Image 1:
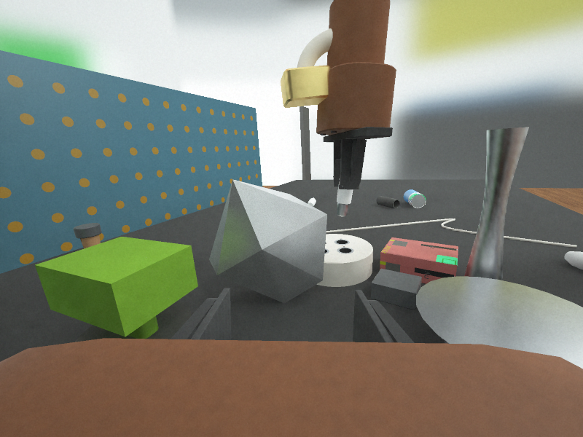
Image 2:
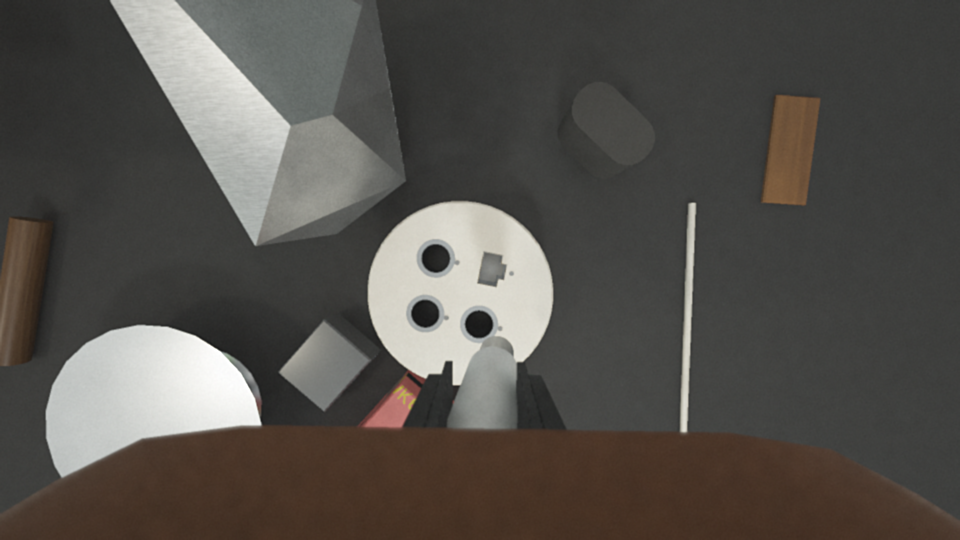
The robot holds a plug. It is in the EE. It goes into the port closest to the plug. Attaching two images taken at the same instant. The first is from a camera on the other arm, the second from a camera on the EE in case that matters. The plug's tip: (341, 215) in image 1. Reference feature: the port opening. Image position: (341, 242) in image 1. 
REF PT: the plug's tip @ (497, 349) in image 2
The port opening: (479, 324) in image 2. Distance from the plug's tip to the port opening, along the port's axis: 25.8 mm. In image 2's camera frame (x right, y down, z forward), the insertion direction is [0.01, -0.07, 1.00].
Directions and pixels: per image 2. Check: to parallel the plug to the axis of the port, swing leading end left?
yes

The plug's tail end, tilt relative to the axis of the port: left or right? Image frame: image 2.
left

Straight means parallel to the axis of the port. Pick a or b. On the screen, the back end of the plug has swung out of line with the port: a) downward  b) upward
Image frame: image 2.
a

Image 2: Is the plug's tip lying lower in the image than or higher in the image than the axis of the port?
lower

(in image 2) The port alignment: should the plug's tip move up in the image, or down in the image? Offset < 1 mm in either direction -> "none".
up
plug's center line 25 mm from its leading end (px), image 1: (345, 190)
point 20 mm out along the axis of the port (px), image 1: (341, 222)
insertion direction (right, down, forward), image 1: [0.05, 0.96, 0.26]
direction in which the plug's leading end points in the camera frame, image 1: [-0.06, 0.93, 0.36]
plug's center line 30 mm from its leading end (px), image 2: (486, 404)
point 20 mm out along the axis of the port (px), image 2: (477, 338)
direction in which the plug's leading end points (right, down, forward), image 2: [0.12, -0.17, 0.98]
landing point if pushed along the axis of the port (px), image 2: (495, 329)
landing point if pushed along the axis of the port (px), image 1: (341, 239)
